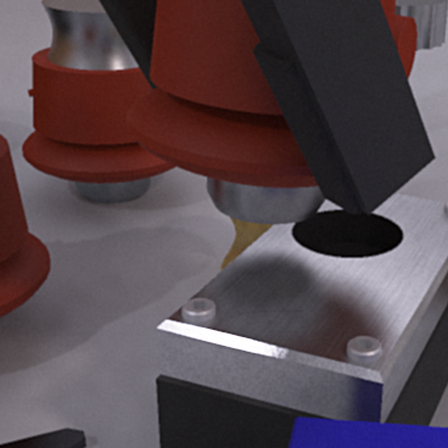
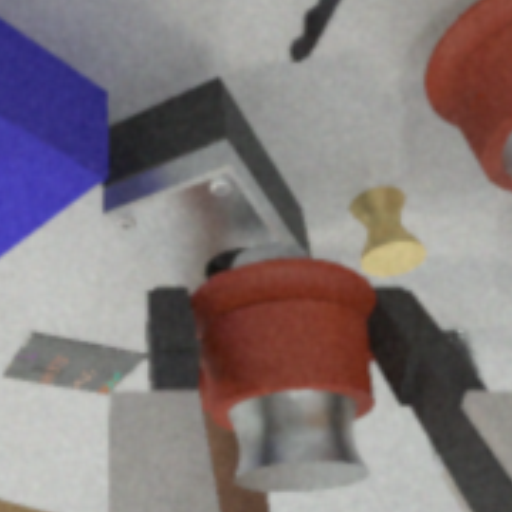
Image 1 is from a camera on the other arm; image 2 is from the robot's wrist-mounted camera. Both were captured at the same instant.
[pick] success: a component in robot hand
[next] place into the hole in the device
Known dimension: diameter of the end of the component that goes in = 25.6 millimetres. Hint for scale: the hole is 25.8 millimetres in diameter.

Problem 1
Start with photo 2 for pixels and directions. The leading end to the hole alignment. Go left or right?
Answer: Left

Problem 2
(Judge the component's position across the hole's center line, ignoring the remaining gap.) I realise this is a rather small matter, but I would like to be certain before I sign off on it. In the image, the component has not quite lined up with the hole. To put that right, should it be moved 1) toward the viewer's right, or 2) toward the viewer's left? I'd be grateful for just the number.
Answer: 2

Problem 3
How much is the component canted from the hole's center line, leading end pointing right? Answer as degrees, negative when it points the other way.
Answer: +0.7

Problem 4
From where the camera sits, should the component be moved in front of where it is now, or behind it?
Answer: behind

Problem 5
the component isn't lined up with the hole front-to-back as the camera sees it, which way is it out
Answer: forward, toward the camera

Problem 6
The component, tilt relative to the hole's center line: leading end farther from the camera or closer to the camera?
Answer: Closer

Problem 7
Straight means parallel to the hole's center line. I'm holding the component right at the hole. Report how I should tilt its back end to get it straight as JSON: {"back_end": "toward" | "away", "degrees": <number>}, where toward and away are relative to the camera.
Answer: {"back_end": "toward", "degrees": 3.8}
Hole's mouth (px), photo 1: [347, 232]
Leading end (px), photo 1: [266, 204]
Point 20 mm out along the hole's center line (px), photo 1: [351, 150]
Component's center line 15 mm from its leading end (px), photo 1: [271, 137]
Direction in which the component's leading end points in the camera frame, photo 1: [-0.12, 0.93, 0.36]
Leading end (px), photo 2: [269, 260]
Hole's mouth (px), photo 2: [241, 268]
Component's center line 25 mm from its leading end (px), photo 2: [280, 332]
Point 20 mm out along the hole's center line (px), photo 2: [247, 318]
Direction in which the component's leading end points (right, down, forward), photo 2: [0.00, -0.86, 0.52]
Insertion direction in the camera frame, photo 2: [0.00, -0.82, 0.57]
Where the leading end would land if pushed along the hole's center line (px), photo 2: [266, 237]
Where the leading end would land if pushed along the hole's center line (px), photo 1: [266, 242]
